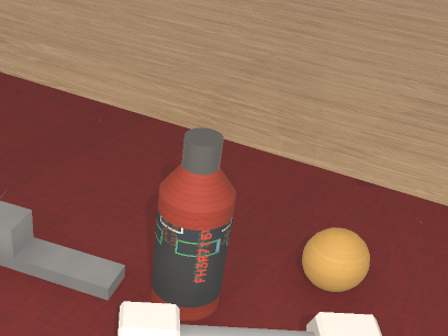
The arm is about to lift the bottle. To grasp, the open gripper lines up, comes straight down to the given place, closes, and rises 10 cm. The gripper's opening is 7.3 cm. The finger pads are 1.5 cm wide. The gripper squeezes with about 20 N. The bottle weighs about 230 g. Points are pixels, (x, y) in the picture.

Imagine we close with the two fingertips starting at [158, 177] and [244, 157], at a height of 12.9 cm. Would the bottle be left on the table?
No.
